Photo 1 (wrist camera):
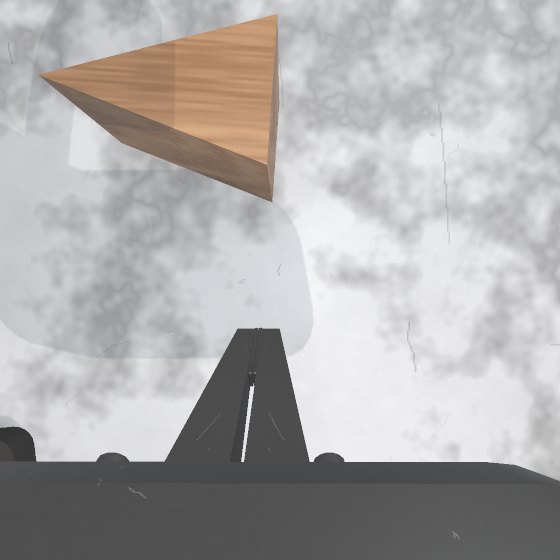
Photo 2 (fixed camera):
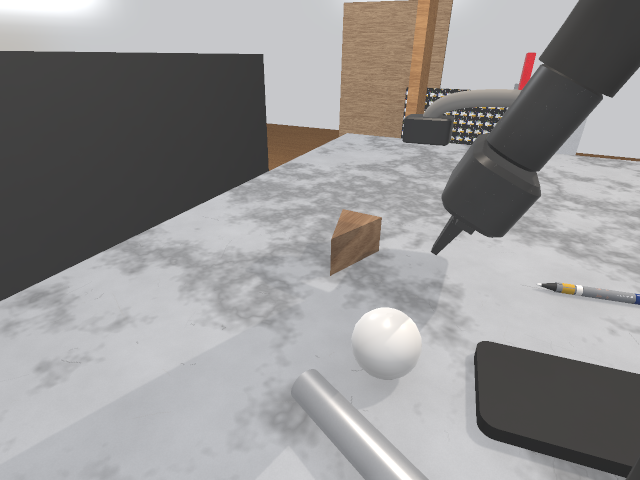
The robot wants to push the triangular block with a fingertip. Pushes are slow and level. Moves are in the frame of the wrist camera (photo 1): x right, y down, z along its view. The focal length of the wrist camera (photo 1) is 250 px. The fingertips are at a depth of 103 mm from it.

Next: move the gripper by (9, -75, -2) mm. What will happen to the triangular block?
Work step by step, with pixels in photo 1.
The push goes from (259, 333) to (281, 150).
In photo 1, it goes mostly up.
The center of mass is at (212, 124). Projected to the push's height, it's at (214, 129).
The push's line passes right of the center of mass.
Pushing up, right of the center of mass, turns it counterclockwise.
Answer: It slides, and turns counterclockwise by about 20° (seen from above).
